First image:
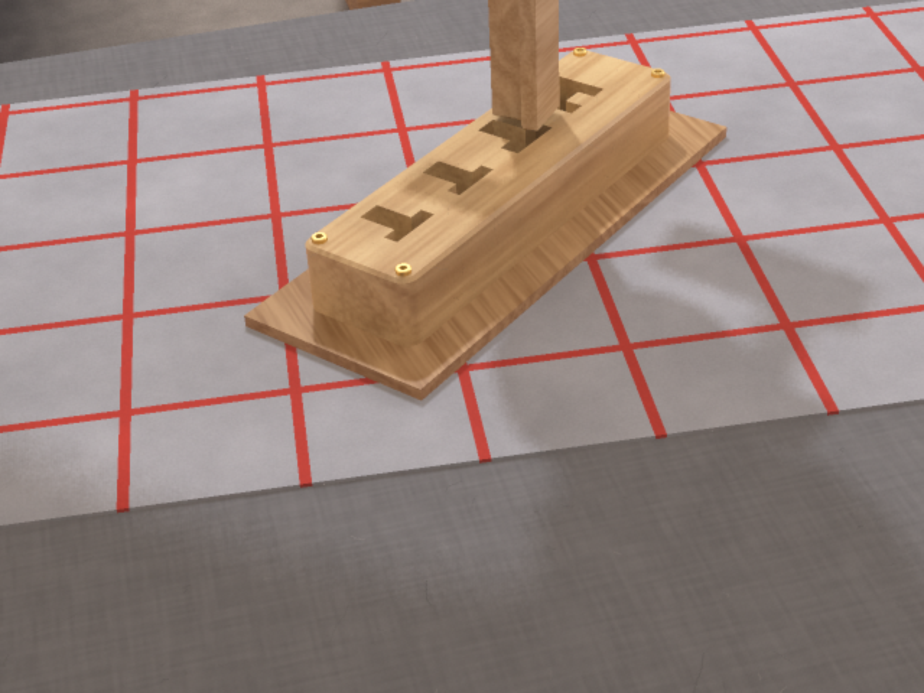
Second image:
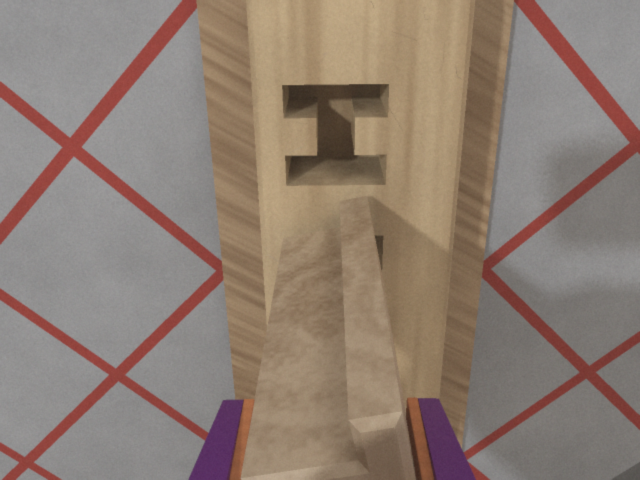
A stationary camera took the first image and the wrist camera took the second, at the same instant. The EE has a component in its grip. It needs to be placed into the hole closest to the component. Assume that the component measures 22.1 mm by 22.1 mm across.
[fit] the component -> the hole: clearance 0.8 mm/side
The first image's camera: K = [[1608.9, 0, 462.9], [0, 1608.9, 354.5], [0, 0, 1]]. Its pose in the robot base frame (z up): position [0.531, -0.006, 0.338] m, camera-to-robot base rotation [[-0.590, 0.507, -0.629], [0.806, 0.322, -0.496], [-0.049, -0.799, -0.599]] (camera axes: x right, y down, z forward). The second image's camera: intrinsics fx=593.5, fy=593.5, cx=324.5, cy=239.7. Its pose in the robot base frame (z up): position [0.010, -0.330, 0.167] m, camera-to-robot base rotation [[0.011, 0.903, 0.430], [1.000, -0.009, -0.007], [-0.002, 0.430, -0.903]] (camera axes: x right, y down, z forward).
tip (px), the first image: (522, 116)
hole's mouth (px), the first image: (510, 132)
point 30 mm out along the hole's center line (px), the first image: (507, 62)
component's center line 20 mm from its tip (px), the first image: (521, 69)
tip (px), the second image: (330, 243)
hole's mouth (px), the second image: (336, 277)
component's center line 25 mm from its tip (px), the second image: (330, 293)
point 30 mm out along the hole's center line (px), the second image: (338, 345)
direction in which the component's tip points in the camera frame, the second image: [0.01, -0.41, 0.91]
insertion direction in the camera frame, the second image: [0.00, -0.43, 0.90]
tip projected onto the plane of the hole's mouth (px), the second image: (330, 240)
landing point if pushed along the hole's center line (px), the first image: (522, 120)
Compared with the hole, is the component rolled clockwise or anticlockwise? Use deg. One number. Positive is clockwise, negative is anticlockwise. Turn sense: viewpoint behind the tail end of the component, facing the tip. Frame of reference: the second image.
-11
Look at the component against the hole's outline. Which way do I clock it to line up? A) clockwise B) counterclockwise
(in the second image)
A
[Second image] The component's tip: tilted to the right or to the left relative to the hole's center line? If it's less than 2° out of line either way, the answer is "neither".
neither
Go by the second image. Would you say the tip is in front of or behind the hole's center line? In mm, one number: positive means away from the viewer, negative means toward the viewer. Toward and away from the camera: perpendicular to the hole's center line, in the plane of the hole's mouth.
-10.5
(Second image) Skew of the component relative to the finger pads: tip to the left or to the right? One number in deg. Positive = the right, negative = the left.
0
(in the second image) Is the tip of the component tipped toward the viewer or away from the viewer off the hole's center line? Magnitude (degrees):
1° away
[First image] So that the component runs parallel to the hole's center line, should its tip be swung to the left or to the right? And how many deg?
0°
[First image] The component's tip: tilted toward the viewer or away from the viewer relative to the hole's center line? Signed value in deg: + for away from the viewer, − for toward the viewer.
-1
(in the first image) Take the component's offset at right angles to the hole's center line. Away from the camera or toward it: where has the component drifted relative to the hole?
Away from it
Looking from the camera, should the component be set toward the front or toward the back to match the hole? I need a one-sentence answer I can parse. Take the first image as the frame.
It should be set toward the front.
